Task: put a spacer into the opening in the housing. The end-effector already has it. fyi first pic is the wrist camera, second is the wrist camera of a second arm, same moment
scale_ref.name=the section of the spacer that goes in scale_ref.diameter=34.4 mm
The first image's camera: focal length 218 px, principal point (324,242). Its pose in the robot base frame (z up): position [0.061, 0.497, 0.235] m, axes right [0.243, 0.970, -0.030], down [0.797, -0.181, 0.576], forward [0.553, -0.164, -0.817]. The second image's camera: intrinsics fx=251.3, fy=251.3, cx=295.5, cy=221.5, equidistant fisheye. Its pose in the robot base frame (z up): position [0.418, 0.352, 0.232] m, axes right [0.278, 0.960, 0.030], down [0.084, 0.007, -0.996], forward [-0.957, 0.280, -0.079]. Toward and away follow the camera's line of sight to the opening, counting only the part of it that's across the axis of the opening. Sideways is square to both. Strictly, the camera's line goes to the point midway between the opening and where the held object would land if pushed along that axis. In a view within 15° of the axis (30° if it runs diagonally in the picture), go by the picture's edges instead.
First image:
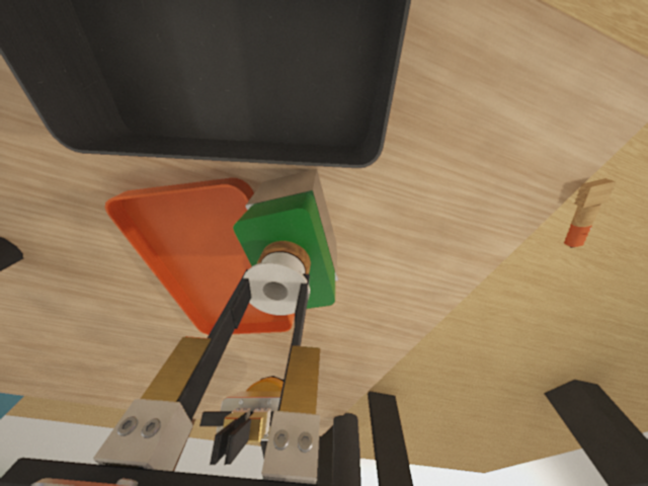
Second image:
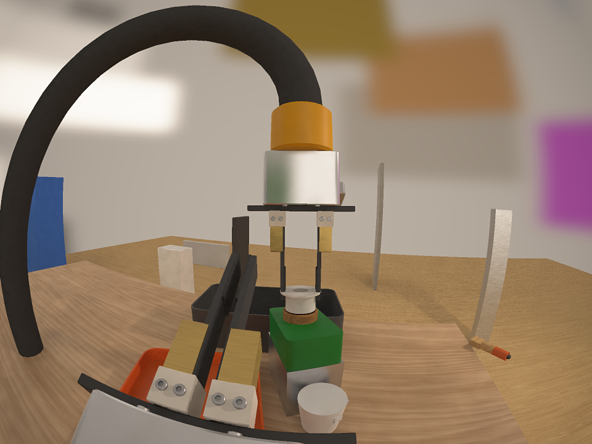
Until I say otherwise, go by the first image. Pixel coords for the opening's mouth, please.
(283,270)
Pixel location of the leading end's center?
(282,271)
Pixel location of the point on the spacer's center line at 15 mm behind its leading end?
(278,284)
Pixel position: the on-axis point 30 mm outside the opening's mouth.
(273,298)
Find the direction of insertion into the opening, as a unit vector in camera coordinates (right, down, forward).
[0.05, -0.51, 0.86]
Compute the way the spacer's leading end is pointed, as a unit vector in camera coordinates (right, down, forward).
[0.06, -0.51, 0.86]
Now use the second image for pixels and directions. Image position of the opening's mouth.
(300,309)
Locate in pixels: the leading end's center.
(300,308)
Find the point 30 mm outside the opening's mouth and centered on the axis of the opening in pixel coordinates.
(300,284)
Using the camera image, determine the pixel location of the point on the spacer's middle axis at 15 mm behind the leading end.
(300,296)
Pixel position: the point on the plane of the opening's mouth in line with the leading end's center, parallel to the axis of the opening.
(300,309)
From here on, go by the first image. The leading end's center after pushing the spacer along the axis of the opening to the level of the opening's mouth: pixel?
(283,270)
